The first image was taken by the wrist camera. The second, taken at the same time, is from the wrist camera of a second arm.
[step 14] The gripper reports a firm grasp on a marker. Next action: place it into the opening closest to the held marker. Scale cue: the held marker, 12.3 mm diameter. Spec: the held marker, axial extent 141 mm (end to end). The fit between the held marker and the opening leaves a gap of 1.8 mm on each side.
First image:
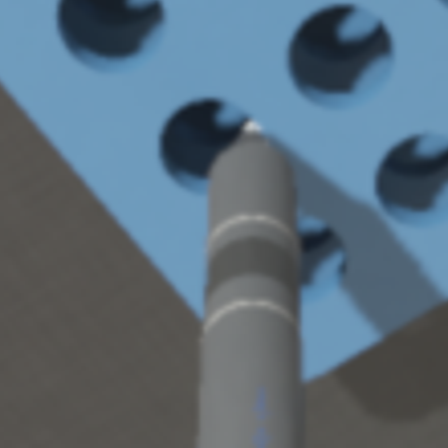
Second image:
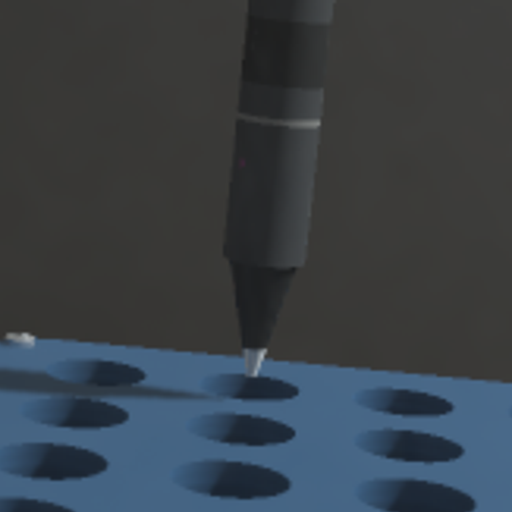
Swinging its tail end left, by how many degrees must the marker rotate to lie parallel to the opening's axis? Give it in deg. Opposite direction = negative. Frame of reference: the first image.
0

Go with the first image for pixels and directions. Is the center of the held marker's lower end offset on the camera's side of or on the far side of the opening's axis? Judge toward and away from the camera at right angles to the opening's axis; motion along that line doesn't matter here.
camera's side

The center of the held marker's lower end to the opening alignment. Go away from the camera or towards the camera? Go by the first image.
away

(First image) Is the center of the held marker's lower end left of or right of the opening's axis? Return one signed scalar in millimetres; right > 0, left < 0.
6

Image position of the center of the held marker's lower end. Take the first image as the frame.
[252, 126]

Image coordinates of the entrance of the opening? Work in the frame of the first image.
[209, 148]

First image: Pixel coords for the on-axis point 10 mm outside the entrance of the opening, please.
[208, 180]

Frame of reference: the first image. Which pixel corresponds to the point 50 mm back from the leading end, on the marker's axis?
[252, 303]

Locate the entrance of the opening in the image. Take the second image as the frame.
[248, 387]

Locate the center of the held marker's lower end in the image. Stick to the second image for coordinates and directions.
[251, 376]

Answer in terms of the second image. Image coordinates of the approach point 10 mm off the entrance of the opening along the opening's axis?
[254, 324]

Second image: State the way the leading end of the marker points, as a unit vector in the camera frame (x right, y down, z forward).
[-0.10, 0.98, 0.17]

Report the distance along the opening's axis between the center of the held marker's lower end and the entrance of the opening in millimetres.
4 mm

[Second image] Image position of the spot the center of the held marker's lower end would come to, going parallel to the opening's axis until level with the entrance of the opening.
[249, 401]

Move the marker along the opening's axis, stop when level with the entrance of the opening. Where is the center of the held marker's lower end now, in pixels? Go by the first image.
[252, 115]
